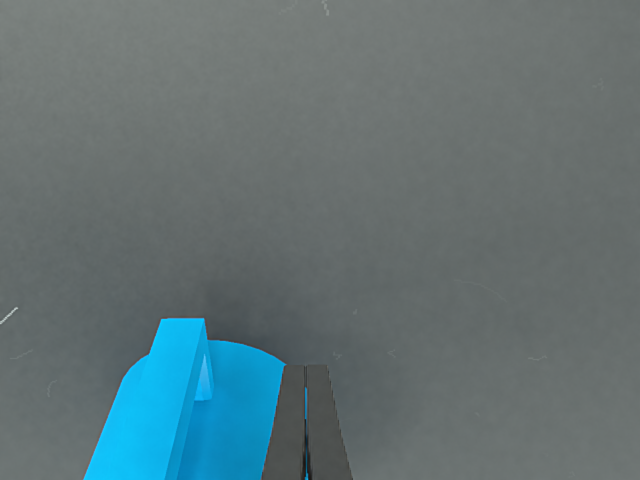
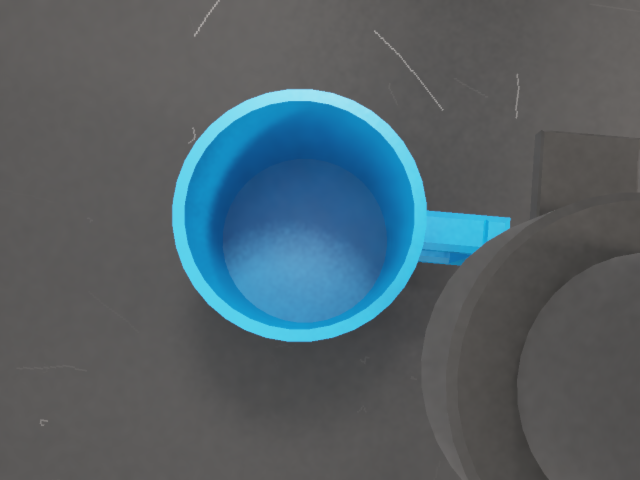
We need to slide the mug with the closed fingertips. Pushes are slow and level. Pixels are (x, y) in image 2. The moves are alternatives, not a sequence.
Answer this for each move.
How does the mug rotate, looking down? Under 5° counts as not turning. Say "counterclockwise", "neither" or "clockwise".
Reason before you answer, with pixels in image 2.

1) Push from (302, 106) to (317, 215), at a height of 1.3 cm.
Center of mass: (320, 232)
The line of the push goes through the center of mass.
That leaves almost no lever to turn it.
Answer: neither

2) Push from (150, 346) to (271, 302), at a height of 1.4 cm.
Center of mass: (320, 232)
Looking along the push, its line passes 1.7 cm right of the center of mass.
Pushing on the right turns it counterclockwise.
Answer: counterclockwise

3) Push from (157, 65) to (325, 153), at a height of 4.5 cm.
Center of mass: (320, 232)
Looking along the push, its line passes 2.6 cm left of the center of mass.
Pushing on the left turns it clockwise.
Answer: clockwise

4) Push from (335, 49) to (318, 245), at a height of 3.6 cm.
Center of mass: (320, 232)
The line of the push goes through the center of mass.
That leaves almost no lever to turn it.
Answer: neither
